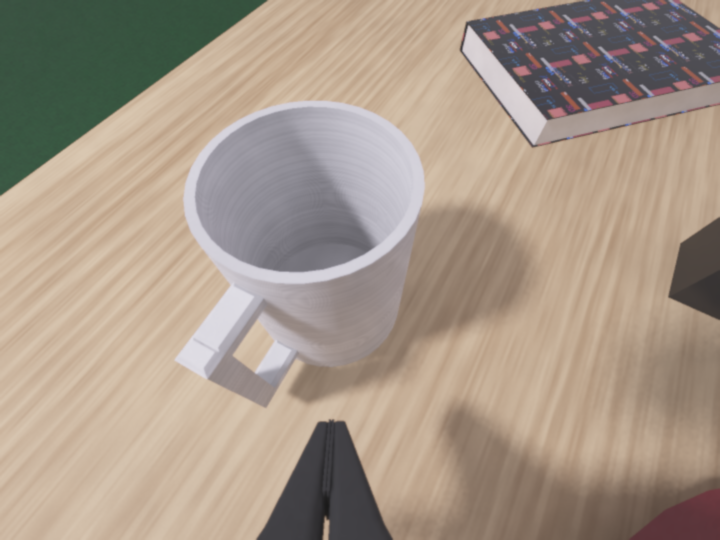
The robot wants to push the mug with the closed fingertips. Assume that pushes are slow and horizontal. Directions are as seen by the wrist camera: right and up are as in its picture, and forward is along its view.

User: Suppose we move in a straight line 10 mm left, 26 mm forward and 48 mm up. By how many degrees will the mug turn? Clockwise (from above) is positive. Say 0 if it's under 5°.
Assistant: 0

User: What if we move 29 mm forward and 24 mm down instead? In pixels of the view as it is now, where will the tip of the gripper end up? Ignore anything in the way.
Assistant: (338, 459)

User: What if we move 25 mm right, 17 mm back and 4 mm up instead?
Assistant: (422, 450)

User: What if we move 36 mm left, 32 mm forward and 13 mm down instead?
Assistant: (250, 428)

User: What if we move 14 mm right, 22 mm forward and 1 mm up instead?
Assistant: (374, 404)

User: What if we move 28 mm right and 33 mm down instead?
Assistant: (422, 538)

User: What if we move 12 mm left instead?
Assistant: (293, 433)

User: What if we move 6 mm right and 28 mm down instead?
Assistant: (351, 523)
